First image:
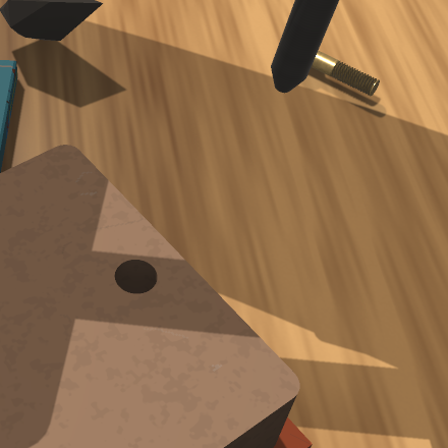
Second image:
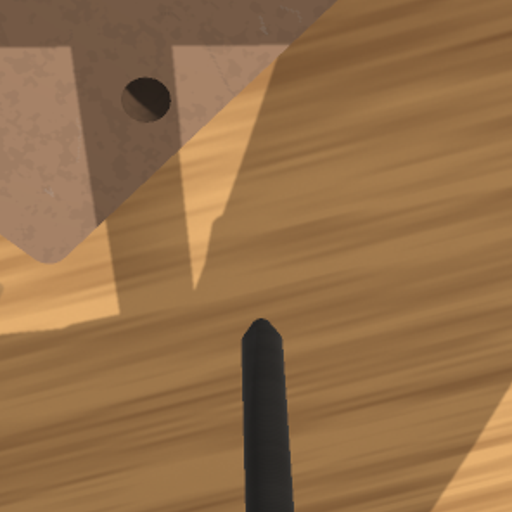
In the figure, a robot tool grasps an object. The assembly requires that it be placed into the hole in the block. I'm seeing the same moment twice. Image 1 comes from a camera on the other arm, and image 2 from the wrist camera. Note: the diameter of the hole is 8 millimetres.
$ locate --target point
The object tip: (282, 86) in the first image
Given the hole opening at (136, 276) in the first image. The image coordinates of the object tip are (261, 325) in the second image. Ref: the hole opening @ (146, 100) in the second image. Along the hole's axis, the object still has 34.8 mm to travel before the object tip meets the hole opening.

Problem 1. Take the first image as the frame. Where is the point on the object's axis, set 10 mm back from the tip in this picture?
(301, 38)
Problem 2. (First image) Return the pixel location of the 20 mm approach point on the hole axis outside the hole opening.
(141, 204)
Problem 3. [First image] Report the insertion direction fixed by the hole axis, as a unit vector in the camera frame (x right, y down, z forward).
[-0.03, 0.60, 0.80]
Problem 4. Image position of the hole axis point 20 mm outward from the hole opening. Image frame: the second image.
(144, 158)
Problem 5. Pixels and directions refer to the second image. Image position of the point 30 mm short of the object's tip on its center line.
(268, 488)
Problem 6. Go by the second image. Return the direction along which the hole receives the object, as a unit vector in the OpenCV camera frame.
[-0.08, -0.53, 0.84]
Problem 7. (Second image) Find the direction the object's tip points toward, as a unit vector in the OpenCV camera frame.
[-0.04, -0.62, 0.79]
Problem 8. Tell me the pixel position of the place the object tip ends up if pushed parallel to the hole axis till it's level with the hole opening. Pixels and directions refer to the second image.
(246, 204)
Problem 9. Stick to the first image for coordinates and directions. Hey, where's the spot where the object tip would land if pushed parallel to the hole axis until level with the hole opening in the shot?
(248, 225)
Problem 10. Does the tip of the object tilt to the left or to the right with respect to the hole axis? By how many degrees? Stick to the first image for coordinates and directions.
left, 6°
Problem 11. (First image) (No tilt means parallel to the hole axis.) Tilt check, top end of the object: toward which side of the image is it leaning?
Right
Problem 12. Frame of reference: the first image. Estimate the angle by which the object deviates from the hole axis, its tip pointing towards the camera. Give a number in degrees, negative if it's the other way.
-2
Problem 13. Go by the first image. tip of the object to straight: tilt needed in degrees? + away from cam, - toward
-2°
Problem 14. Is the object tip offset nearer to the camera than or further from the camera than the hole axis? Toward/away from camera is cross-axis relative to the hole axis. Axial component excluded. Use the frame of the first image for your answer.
further
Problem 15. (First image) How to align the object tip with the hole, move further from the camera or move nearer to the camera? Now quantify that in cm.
nearer, 1.67 cm
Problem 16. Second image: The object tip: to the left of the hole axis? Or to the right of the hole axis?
right
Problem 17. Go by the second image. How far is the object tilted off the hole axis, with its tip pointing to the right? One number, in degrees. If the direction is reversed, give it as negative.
2
